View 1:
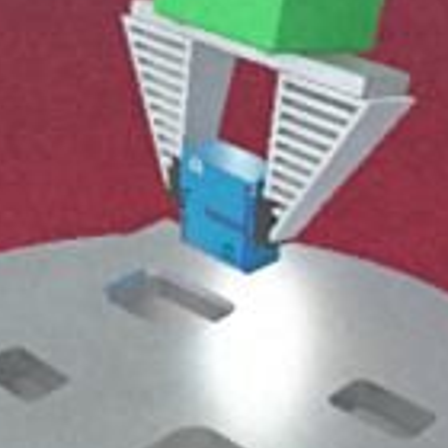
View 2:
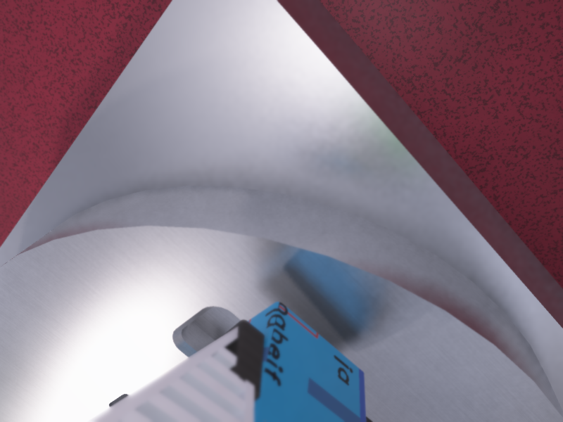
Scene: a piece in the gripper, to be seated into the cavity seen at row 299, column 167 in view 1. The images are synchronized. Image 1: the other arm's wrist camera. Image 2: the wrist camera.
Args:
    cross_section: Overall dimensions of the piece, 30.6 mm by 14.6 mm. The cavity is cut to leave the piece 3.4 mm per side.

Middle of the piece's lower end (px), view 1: (229, 250)
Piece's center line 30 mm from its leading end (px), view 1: (232, 163)
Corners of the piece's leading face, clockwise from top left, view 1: (178, 240), (211, 226), (280, 261), (248, 277)
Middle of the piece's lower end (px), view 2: (302, 350)
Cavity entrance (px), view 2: (241, 363)
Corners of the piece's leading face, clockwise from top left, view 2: (237, 327), (278, 299), (366, 373), (322, 394)
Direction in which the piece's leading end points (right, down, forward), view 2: [0.14, -0.49, 0.86]
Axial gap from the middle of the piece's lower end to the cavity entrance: 7.2 mm
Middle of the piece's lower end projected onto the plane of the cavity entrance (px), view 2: (306, 329)
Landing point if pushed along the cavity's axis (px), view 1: (229, 270)

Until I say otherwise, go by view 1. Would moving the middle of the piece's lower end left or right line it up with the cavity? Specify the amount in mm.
Left, 19.4 mm

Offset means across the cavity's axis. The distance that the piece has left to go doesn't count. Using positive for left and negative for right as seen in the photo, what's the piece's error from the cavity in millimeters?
-19.4 mm

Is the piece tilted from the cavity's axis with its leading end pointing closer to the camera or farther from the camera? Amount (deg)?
Farther, 1.7°

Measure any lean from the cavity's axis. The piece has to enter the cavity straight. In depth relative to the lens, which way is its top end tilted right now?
Toward the lens

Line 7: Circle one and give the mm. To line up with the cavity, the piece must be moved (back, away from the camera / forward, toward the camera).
Forward, toward the camera, 16.6 mm

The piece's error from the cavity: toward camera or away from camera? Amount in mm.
Away from camera, 16.6 mm.

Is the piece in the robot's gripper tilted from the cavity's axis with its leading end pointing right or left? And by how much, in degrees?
Left, 3.3°

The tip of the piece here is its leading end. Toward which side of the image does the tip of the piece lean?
Left

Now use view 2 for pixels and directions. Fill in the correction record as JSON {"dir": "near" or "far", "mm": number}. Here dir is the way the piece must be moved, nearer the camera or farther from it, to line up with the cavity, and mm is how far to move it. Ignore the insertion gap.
{"dir": "far", "mm": 21.0}

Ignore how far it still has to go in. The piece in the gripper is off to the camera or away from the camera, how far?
To the camera, 21.0 mm.
